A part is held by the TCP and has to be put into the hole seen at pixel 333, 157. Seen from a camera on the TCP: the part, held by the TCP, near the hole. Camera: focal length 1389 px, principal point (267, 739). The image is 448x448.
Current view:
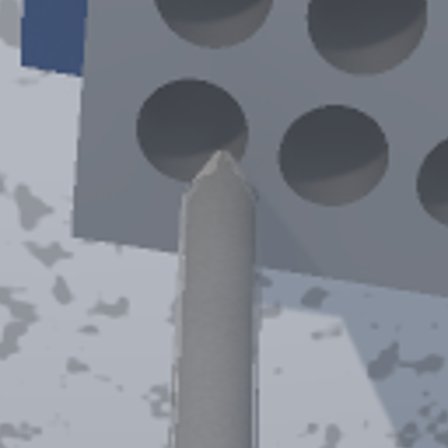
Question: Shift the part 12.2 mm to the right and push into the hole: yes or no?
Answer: No. Tilt the part's back end 5.3° toward the viewer, pivoting on its leading end. Then make that move, and slide it straight in.
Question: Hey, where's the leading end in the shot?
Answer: (223, 158)
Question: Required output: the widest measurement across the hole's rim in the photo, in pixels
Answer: 111 px
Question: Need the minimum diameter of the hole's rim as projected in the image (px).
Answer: 100 px
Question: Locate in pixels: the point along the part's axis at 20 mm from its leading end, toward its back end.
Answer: (218, 288)
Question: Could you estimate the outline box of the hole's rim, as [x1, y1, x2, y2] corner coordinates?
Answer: [278, 105, 388, 206]
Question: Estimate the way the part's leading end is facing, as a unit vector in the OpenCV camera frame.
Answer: [0.01, -0.87, 0.49]
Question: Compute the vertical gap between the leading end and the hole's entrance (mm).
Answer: 2.2 mm
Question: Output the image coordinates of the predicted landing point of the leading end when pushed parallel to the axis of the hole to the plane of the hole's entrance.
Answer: (223, 146)
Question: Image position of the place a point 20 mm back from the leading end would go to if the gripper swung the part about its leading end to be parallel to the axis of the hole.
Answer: (216, 273)
